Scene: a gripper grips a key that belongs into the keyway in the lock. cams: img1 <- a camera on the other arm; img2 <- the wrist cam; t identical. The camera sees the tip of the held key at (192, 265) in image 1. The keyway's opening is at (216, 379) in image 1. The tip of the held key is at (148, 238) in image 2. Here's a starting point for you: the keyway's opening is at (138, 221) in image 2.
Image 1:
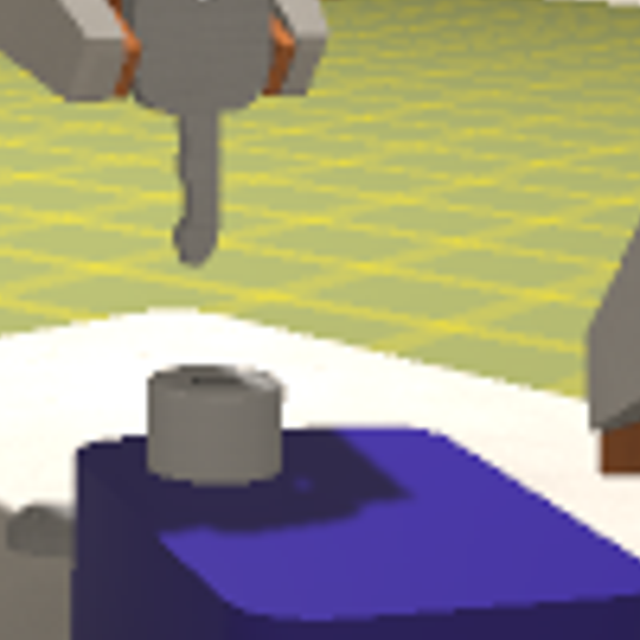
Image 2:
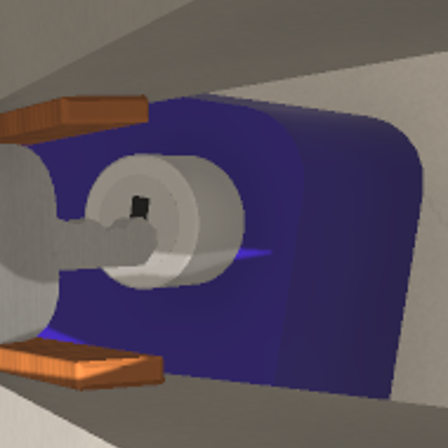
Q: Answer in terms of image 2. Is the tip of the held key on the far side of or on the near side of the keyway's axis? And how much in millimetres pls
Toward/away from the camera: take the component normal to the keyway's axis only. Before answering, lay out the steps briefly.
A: Image 2: leading end at (148, 238), keyway at (138, 221)
Image 1: leading end at (192, 265), keyway at (216, 379)
Let g be the gap along the axis, d the offset away from image 2's camera, and s the offset downward in image 2
s ≈ 2.1 mm
In image 2 it looks -1.1 mm out along the axis: 0.55 g + 0.83 d - 0.01 s = -1.1
In image 1 it looks 14.8 mm out along the axis: 0.97 g - 0.2 d + 0.12 s = 14.8
Solving: g = 13.0 mm, d = -9.9 mm
Answer: near side, 9.9 mm

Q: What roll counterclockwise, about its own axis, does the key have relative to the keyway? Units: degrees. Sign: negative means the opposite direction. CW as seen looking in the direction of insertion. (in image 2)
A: +13

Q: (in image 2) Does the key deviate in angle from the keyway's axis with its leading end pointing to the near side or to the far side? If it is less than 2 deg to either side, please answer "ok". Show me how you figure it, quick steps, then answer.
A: If it were straight, the key would be seen about 33° from end-on
It's seen about 33° from end-on
Its back end leans 33 - 33 = 0°
Answer: ok

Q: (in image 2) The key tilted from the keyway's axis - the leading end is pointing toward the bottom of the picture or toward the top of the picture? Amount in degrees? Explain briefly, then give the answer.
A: Leading end at (148, 238)
20 mm back along its center line: (44, 241)
If it were straight, that would be at (44, 243)
The difference has a component of 1.6 px toward the top of the picture
At about 9.34 px/mm, that's 1.6 / 9.34 = 0.2 mm
Its back end leans asin(0.2 / 20) = 1° that way, so its leading end points toward the bottom of the picture
Answer: down, 1 deg

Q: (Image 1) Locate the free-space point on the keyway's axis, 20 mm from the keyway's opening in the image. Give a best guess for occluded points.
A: (221, 225)

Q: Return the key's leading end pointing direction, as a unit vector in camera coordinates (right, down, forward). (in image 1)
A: [-0.04, 0.96, 0.28]

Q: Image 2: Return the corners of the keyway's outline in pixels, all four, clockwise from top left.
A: (133, 194), (150, 198), (143, 248), (126, 244)

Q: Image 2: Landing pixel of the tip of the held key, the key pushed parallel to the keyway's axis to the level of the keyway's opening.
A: (206, 235)

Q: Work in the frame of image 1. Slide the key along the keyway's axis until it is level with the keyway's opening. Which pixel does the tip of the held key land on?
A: (190, 361)

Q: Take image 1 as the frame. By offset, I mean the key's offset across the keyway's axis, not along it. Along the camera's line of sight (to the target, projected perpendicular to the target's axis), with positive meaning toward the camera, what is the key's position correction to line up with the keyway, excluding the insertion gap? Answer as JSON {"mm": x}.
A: {"mm": 9.5}

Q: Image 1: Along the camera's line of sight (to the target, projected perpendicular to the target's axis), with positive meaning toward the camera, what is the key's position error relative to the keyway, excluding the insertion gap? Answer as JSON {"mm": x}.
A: {"mm": -9.5}
